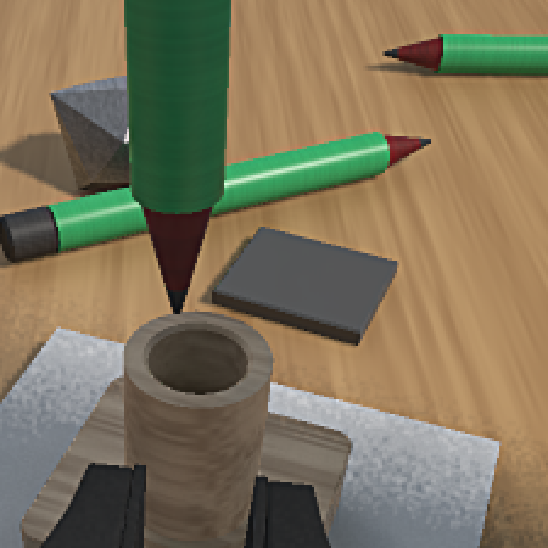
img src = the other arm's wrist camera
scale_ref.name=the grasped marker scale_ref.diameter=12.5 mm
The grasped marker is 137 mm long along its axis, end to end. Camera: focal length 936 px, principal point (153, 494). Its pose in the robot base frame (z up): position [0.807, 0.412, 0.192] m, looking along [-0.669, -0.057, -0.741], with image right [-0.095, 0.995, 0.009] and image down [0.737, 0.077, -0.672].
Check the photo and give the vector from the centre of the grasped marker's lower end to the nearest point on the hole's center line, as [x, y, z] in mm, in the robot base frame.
[2.9, 3.5, 0.0]

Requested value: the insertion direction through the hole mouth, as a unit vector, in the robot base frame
[0.00, 0.00, -1.00]

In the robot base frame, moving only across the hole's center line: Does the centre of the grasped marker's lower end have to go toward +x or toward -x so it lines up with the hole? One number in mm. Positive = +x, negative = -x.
2.9

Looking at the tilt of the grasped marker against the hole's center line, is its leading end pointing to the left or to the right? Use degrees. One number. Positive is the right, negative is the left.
2

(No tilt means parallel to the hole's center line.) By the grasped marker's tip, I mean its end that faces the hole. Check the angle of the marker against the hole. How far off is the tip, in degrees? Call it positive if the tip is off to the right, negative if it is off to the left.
+2°

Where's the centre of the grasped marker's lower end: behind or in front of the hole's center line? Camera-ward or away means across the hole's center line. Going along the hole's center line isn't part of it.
Behind

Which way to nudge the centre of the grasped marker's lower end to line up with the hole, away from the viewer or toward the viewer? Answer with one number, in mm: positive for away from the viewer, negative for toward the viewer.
-3.0

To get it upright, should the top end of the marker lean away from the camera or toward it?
toward

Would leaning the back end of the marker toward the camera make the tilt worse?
No

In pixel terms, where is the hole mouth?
(198, 357)

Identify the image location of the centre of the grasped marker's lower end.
(177, 312)

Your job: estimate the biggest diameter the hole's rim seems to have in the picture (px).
100 px

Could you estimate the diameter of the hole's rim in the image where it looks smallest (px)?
64 px

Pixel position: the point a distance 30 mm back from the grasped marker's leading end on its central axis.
(177, 110)

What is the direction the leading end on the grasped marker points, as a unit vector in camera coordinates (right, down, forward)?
[0.02, 0.70, 0.71]

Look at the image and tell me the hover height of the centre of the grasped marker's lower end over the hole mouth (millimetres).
5.9 mm

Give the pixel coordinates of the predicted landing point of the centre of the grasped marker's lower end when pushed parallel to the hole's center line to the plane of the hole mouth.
(176, 343)

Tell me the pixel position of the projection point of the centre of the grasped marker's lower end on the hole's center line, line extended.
(199, 325)

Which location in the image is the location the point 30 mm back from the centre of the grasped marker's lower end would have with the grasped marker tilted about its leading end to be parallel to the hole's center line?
(183, 115)
